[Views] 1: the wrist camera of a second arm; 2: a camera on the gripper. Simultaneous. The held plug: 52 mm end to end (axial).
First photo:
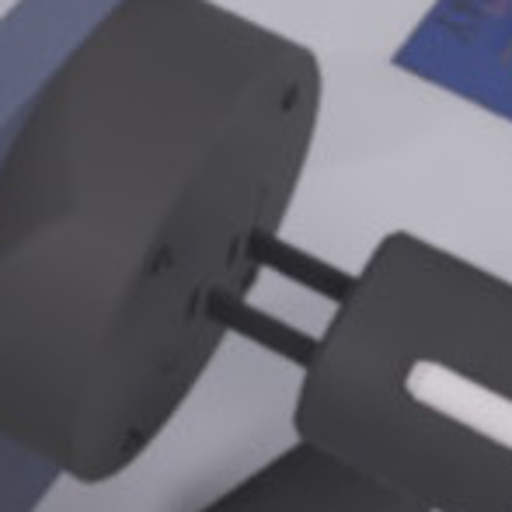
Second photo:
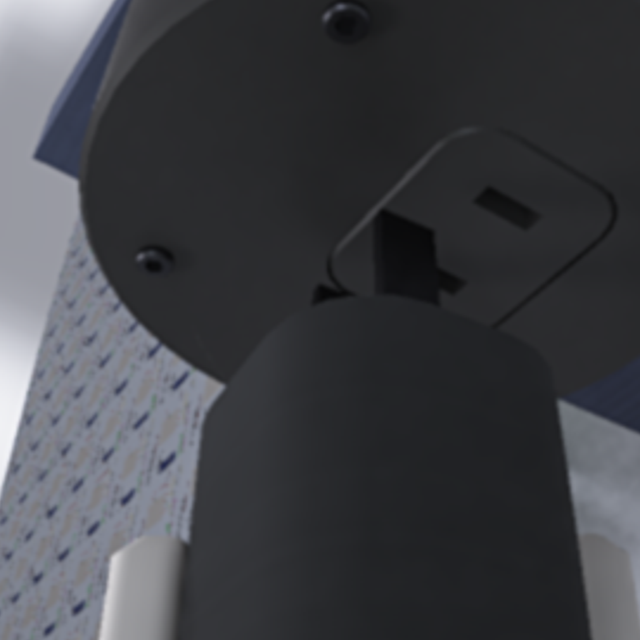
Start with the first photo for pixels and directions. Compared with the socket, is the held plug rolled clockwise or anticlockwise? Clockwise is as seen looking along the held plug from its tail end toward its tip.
Anticlockwise
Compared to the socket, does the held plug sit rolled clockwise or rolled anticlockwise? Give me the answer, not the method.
Anticlockwise
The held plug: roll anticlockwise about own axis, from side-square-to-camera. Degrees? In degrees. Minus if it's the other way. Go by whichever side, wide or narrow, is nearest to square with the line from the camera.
-33.4
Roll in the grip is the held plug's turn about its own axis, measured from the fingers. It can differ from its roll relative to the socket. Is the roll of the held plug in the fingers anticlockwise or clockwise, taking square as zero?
Clockwise
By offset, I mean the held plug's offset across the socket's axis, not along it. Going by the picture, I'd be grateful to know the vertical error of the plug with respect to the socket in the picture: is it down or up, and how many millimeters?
Up, 2.2 mm
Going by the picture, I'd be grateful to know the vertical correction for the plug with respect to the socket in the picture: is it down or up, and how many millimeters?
Down, 2.2 mm
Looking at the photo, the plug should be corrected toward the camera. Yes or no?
No
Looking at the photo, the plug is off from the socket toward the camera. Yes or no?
Yes
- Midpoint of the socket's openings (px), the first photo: [213, 278]
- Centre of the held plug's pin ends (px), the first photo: [228, 270]
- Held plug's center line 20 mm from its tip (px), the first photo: [349, 332]
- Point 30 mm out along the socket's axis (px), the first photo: [387, 370]
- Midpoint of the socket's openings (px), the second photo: [470, 243]
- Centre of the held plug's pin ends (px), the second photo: [371, 259]
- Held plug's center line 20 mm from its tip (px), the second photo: [374, 417]
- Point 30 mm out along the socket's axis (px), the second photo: [490, 484]
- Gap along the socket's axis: 3.9 mm
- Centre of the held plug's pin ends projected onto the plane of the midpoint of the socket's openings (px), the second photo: [371, 232]
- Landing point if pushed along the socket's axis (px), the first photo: [205, 258]
